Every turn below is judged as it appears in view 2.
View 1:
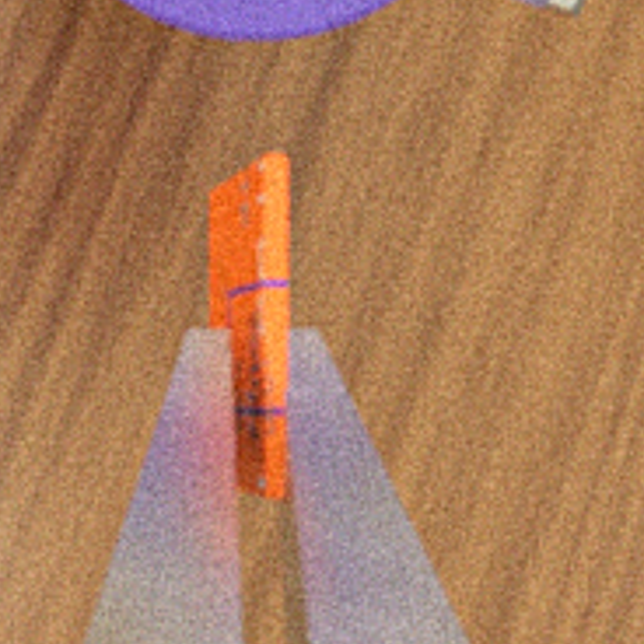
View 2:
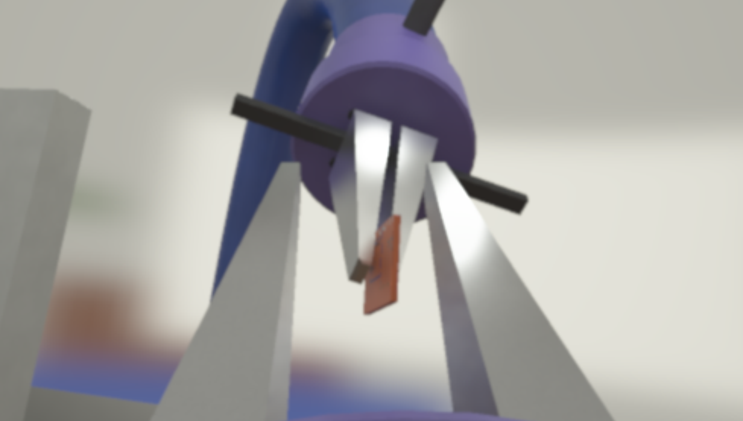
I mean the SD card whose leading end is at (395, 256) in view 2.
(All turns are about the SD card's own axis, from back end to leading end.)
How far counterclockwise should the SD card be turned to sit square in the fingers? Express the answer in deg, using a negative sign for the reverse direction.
-12
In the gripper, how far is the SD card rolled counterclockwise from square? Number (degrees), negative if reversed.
12
